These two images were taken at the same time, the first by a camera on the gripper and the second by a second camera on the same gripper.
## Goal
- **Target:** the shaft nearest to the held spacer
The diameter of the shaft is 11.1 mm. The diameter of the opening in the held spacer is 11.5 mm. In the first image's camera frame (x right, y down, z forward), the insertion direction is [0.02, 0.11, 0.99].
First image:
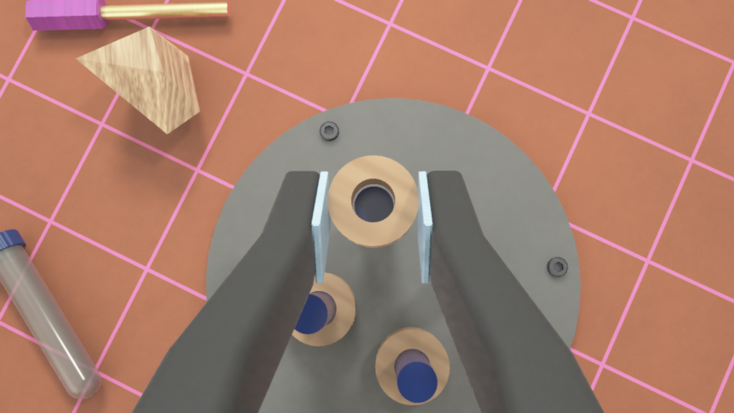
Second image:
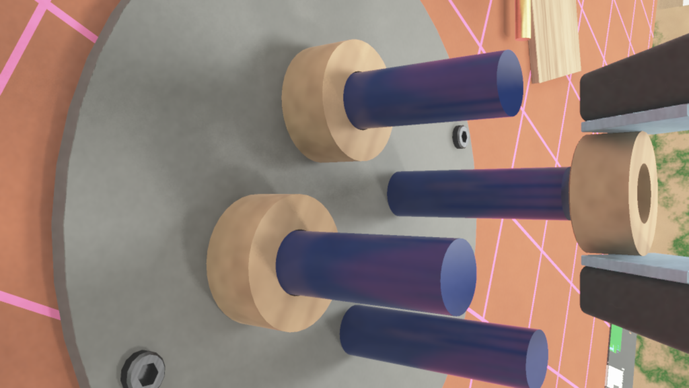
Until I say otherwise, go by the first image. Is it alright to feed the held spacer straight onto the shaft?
Yes. It's lined up and straight, so guide it straight on.
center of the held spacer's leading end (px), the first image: (373, 204)
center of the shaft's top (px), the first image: (373, 205)
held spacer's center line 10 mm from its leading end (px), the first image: (373, 200)
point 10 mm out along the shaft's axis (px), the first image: (373, 201)
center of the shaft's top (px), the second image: (570, 193)
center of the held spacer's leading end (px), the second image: (587, 193)
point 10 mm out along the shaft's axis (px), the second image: (622, 193)
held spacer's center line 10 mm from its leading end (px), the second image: (641, 193)
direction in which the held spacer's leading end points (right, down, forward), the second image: [-0.79, 0.00, 0.62]
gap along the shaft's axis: 3.5 mm
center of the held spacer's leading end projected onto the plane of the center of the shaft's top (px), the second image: (569, 193)
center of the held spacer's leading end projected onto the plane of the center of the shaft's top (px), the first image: (374, 206)
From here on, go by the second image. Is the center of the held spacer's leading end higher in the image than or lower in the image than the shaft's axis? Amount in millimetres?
0.0 mm
